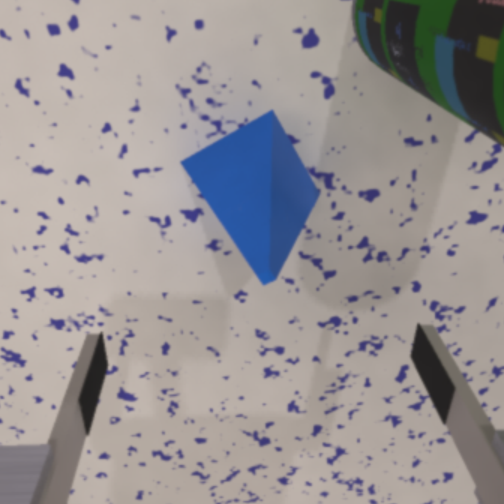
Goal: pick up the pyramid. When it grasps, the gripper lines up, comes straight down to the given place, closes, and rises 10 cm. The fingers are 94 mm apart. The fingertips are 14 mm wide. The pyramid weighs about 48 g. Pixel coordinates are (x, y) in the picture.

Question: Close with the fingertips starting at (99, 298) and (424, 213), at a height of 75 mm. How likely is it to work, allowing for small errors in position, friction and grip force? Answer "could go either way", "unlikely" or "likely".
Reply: unlikely
